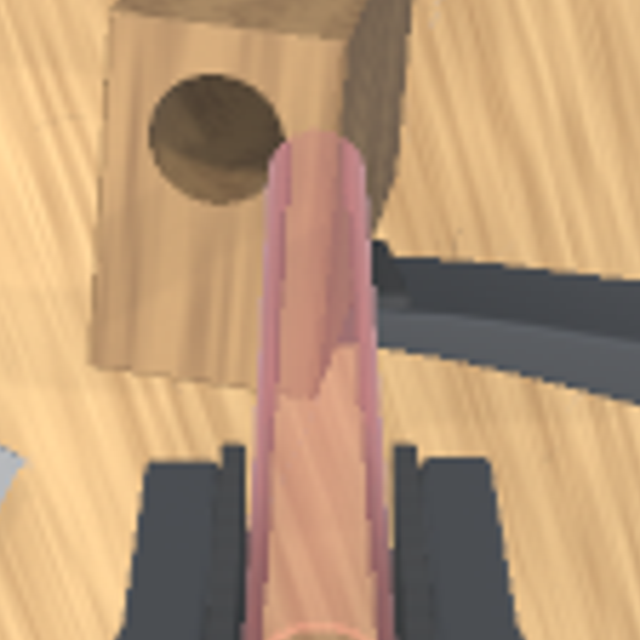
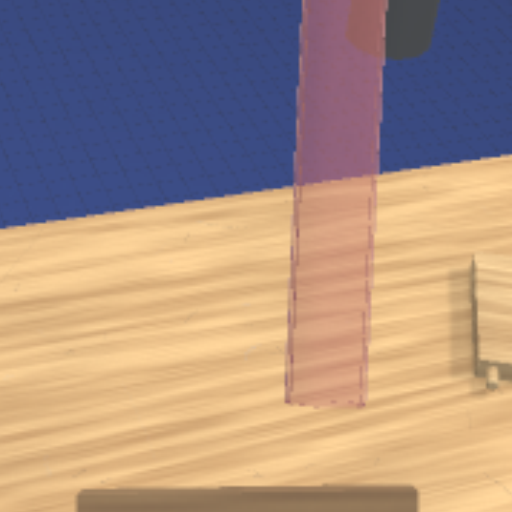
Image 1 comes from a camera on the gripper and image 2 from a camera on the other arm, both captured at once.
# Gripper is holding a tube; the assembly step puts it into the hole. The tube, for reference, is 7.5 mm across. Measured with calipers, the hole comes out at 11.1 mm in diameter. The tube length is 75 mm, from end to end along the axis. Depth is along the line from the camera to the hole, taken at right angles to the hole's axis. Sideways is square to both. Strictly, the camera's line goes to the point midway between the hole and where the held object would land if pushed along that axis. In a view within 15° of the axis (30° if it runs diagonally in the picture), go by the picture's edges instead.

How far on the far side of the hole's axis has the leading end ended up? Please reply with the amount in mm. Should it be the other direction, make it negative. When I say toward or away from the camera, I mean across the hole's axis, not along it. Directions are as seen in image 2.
-9
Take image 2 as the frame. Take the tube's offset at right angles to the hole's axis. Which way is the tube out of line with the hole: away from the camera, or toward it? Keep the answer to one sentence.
It is out of line toward the camera.
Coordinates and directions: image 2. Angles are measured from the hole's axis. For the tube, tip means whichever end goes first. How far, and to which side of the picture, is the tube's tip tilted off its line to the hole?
4° to the left
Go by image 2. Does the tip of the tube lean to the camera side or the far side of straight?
It leans to the far side, by 9°.
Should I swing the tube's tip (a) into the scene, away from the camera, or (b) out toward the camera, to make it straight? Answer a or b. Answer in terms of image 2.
b
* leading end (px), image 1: [316, 176]
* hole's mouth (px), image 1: [216, 139]
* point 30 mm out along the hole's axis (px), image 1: [130, 292]
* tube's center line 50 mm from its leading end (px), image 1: [318, 463]
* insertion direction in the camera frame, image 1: [0.17, -0.26, 0.95]
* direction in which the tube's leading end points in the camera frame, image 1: [0.01, -0.22, 0.98]
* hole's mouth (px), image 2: [309, 485]
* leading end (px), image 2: [324, 403]
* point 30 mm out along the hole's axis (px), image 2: [304, 186]
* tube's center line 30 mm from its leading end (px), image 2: [341, 71]
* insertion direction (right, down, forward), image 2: [0.01, 1.00, -0.06]
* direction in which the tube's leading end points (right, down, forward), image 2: [-0.04, 0.99, 0.09]
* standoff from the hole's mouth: 8 mm
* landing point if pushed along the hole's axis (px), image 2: [326, 485]
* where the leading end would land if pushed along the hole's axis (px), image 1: [331, 142]
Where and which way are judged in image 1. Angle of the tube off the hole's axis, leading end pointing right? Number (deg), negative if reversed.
-7
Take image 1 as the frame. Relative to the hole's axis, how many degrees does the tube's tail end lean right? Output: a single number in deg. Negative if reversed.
7
